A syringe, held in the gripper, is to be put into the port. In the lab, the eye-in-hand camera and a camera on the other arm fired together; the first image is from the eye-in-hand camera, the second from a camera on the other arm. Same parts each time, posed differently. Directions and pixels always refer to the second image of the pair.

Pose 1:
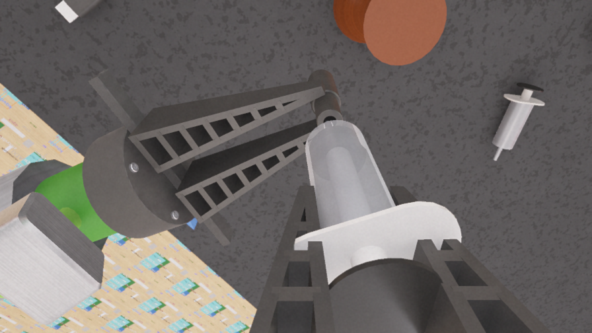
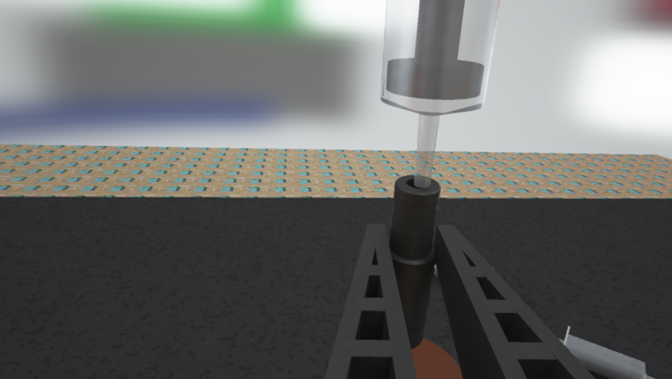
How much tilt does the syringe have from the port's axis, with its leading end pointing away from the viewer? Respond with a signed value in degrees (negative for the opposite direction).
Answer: -1.9
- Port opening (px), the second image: [417, 183]
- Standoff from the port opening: 0 mm

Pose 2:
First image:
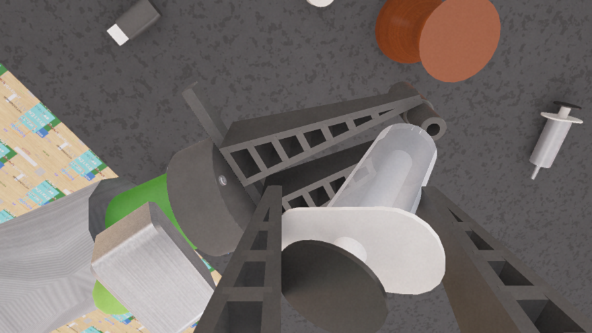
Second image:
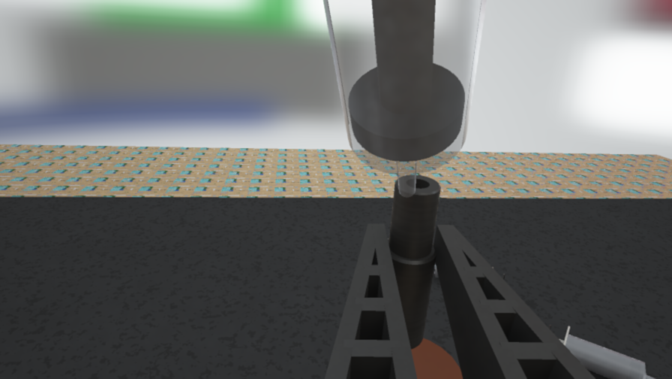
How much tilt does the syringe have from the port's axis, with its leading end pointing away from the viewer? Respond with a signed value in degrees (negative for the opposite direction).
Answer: 29.2
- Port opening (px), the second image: [417, 183]
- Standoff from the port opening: 1 mm

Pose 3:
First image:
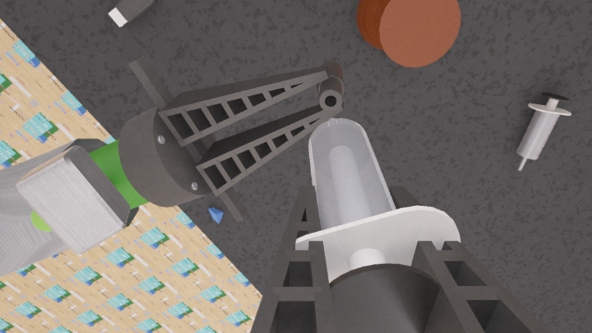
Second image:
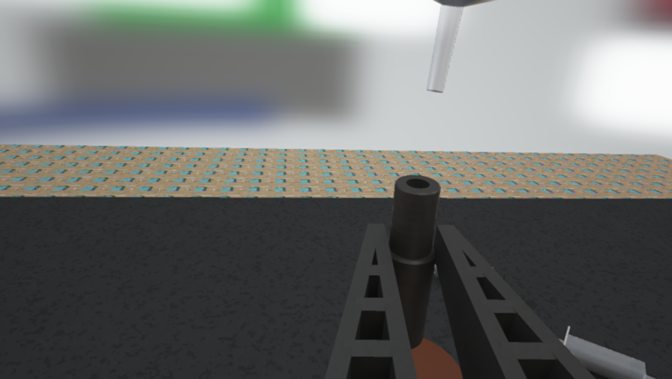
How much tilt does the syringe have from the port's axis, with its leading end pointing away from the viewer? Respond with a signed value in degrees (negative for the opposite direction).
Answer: -5.0
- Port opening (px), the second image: [417, 183]
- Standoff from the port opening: 24 mm

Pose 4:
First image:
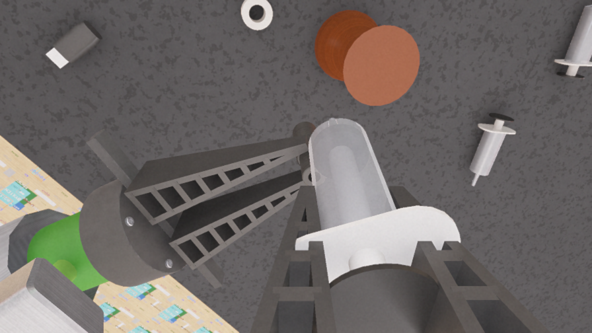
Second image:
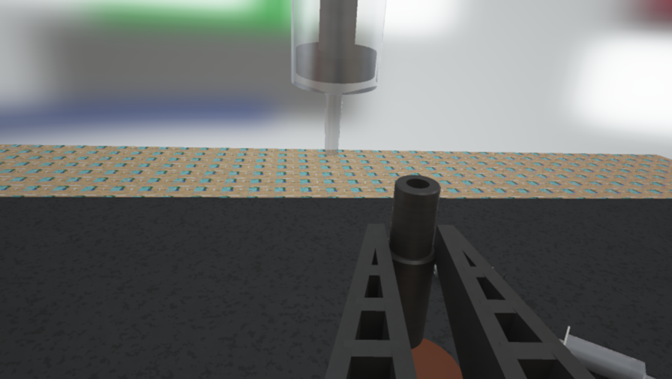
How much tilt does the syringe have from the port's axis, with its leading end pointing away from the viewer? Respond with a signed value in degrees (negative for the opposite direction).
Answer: 3.4
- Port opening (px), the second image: [417, 183]
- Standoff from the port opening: 0 mm

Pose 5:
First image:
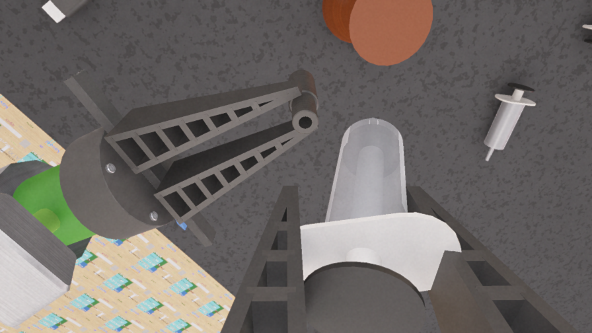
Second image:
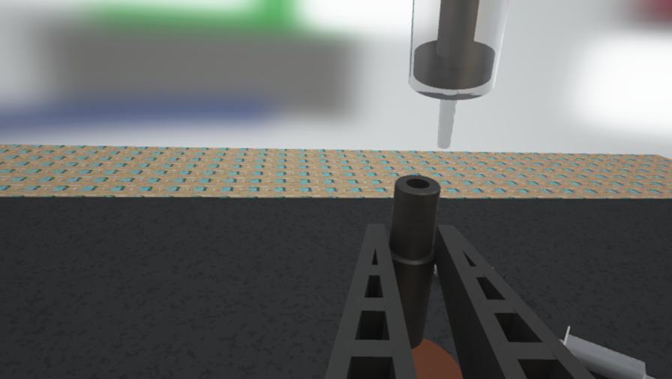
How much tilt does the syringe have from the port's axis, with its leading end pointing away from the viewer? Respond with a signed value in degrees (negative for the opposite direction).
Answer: 13.1
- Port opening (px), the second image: [417, 183]
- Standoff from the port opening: 1 mm

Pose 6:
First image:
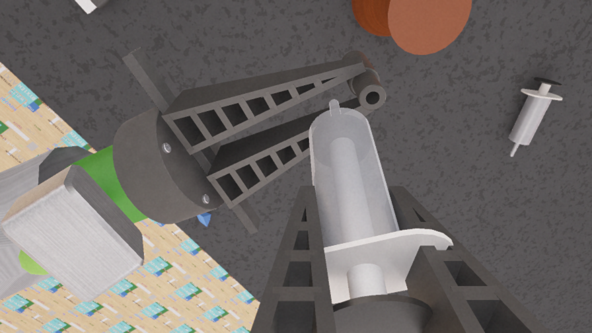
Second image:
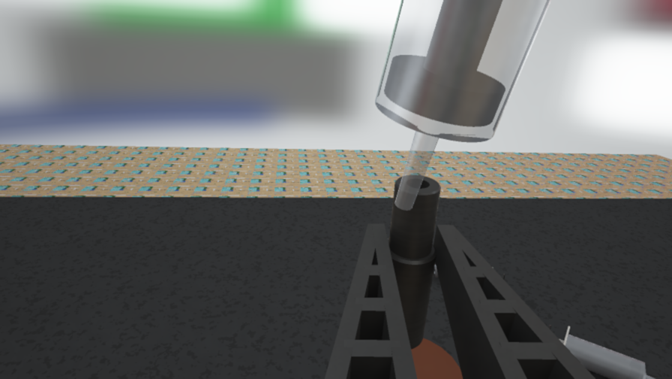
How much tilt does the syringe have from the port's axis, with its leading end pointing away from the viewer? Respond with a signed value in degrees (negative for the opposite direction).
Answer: 2.7
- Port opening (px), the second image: [417, 183]
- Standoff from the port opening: 2 mm
